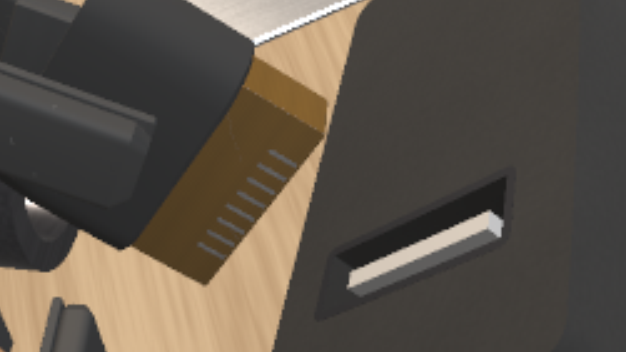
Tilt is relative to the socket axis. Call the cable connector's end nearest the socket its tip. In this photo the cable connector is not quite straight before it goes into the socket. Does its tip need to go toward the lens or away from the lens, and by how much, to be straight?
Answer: Away from the lens, 10°
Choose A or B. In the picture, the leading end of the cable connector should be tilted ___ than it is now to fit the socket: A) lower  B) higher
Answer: A
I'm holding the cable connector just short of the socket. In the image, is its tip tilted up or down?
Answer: Up
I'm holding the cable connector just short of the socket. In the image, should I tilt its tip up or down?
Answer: Down
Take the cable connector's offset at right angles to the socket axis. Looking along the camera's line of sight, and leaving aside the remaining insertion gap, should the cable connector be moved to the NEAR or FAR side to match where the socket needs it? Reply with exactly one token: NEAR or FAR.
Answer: NEAR
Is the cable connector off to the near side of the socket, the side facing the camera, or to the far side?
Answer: far
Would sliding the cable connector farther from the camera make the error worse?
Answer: Yes
